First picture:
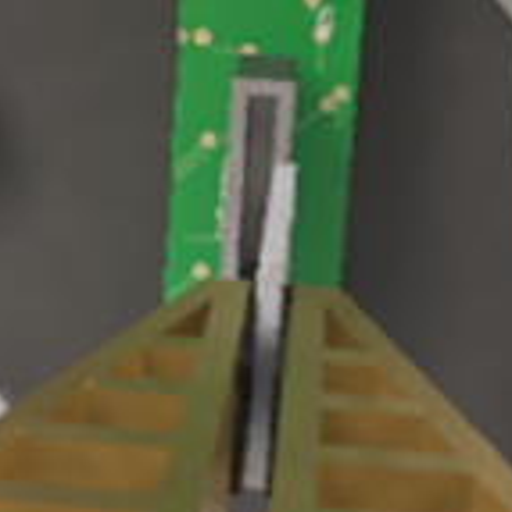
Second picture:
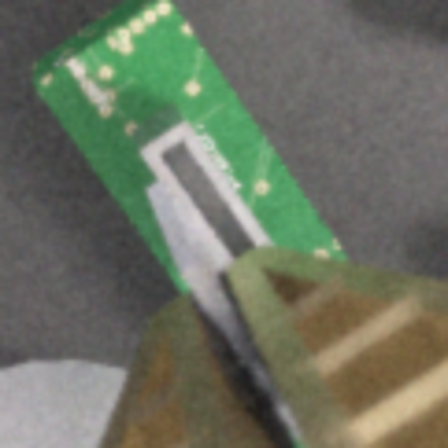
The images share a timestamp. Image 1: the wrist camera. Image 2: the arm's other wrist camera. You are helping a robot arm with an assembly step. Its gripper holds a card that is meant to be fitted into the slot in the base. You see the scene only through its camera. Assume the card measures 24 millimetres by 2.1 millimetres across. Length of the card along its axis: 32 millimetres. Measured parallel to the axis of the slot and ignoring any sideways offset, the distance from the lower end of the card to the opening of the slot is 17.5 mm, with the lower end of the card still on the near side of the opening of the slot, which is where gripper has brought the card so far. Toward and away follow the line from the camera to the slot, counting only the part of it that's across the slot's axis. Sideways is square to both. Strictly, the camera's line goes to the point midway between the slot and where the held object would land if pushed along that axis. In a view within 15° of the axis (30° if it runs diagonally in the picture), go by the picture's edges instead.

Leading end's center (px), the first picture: (277, 268)
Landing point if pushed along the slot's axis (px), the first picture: (284, 221)
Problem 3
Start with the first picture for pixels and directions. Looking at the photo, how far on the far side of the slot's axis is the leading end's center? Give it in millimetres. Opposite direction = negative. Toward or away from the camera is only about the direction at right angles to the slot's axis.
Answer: +2
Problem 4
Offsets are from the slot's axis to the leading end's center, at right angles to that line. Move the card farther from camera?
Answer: No
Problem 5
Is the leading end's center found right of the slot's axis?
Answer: Yes
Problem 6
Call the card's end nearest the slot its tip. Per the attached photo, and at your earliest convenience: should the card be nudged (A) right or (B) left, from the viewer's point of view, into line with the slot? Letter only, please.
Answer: B
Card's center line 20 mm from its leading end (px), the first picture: (269, 331)
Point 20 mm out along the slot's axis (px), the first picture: (245, 251)
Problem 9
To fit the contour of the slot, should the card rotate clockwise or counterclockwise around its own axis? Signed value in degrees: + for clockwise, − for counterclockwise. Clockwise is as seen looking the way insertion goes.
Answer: 0
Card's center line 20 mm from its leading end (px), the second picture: (240, 324)
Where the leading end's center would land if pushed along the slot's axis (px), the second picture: (191, 224)
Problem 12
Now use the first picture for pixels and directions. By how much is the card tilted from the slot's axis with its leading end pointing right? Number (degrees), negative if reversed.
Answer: 0
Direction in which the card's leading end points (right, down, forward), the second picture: [0.00, -0.17, 0.98]
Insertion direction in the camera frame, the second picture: [0.00, -0.17, 0.98]
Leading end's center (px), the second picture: (211, 265)
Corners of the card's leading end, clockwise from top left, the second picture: (146, 189), (161, 179), (274, 339), (259, 348)
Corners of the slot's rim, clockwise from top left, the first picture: (248, 95), (276, 97), (262, 298), (235, 296)
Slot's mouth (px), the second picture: (224, 224)
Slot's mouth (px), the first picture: (255, 198)
